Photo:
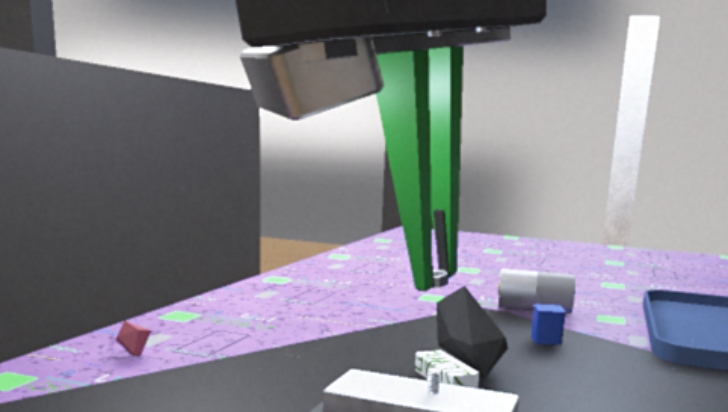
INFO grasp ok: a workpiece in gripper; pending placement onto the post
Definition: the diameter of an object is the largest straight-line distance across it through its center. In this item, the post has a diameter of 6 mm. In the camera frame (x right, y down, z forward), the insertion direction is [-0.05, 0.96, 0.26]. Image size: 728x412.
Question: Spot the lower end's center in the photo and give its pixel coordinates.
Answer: (436, 284)
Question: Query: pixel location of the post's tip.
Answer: (434, 370)
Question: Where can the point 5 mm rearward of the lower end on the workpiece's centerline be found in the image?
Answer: (435, 274)
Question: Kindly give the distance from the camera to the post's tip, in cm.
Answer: 31.7 cm
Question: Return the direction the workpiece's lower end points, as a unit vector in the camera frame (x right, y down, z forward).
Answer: [0.09, 0.92, 0.37]
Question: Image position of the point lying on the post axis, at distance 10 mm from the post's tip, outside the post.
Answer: (436, 349)
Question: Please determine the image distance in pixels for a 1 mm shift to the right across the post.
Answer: 2.2
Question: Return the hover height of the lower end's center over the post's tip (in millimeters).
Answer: 40.2
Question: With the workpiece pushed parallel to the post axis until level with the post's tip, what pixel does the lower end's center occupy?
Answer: (431, 369)
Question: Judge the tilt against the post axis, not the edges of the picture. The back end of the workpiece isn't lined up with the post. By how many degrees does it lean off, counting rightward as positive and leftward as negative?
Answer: -8.1°
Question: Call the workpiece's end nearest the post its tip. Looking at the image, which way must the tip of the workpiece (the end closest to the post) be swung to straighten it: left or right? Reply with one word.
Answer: left
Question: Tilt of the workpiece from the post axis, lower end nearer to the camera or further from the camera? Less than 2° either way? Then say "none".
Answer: Further
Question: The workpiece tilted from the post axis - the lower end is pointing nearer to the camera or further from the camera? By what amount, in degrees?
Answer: 7.4° further
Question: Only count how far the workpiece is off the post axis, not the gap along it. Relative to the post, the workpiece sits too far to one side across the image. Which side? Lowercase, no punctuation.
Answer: left
